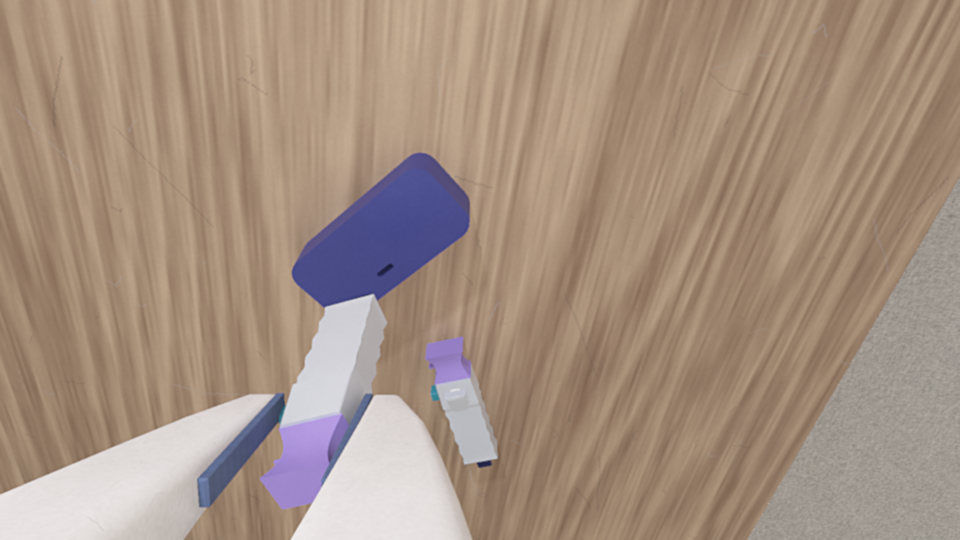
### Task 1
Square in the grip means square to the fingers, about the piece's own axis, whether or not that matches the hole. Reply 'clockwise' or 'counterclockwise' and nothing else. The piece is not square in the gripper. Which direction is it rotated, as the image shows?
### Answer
counterclockwise
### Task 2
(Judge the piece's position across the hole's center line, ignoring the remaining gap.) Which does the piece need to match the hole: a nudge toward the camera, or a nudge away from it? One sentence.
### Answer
It needs a nudge away from the camera.
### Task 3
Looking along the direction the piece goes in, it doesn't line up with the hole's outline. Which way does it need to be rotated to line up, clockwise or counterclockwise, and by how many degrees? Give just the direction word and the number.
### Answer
counterclockwise 23
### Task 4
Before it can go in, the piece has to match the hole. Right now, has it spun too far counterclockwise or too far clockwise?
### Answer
clockwise
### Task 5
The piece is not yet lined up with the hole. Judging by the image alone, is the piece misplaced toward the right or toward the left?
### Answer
Toward the left
